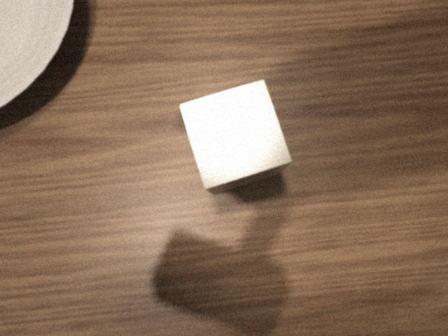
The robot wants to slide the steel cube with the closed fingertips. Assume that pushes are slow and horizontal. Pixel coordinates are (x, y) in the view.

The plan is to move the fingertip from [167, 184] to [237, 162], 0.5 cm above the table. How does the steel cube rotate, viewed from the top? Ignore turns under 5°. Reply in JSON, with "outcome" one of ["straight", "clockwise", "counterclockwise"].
{"outcome": "counterclockwise"}
